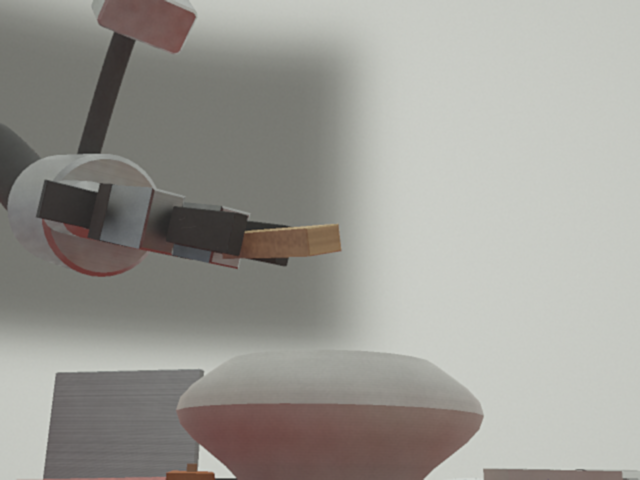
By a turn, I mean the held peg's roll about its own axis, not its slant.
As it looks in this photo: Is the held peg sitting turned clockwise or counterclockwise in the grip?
Counterclockwise
